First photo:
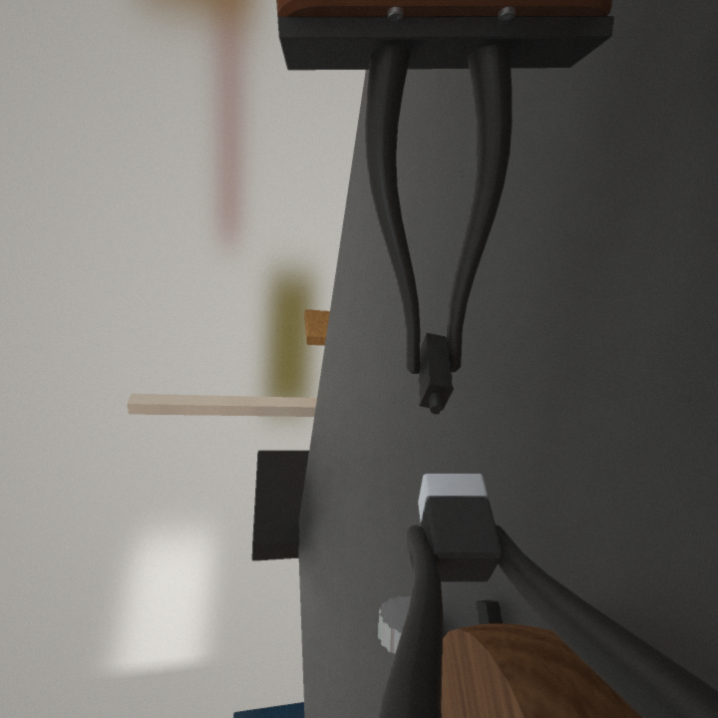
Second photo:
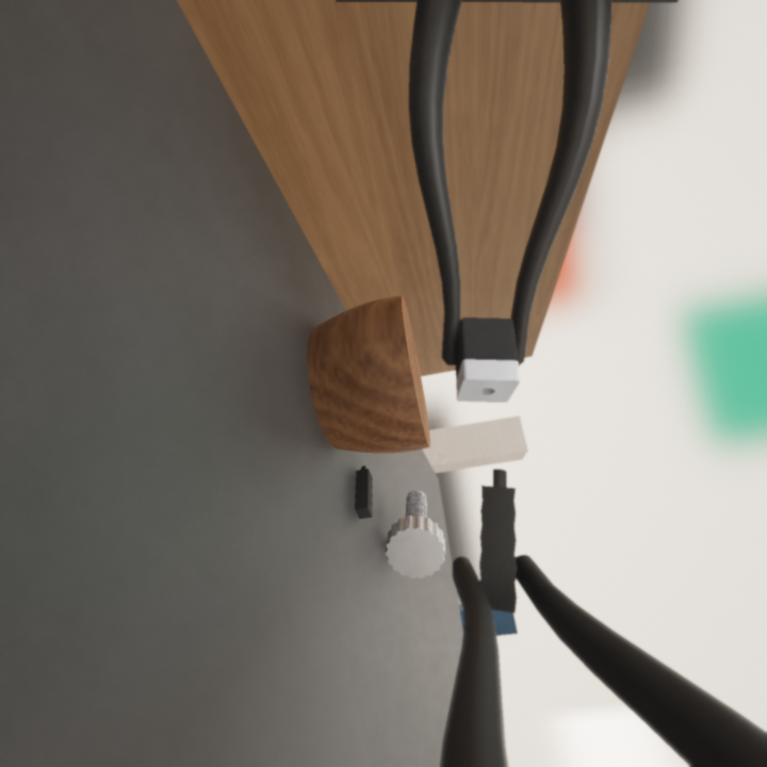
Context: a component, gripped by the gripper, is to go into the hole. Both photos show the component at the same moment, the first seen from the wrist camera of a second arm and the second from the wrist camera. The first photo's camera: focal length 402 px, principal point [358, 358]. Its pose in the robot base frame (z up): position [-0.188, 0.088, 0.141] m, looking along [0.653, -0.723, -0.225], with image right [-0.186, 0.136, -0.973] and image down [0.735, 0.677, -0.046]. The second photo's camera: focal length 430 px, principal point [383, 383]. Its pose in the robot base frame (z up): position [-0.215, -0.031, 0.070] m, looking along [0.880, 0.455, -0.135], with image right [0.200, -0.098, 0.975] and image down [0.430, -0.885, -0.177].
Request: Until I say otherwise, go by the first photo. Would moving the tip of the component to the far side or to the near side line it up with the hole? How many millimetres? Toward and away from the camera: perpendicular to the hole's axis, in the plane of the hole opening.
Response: far side, 5.4 mm
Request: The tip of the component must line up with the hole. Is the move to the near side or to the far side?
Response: far side
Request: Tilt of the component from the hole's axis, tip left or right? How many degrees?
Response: left, 5 deg
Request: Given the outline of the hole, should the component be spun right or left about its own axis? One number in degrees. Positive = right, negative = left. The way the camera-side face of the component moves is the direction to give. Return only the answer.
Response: -11
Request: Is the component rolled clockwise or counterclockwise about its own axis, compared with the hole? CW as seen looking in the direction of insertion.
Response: counterclockwise
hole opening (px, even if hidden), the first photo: [449, 489]
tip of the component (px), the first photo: [437, 409]
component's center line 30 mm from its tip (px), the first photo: [432, 354]
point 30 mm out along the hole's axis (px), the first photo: [435, 415]
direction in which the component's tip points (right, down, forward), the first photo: [-0.09, 0.66, -0.74]
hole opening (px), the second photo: [486, 391]
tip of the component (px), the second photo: [498, 470]
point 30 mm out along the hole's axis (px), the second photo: [493, 481]
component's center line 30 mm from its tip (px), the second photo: [497, 582]
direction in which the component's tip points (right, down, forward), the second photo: [0.12, -0.90, 0.43]
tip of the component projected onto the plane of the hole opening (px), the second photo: [491, 384]
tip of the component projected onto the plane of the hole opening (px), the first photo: [450, 479]
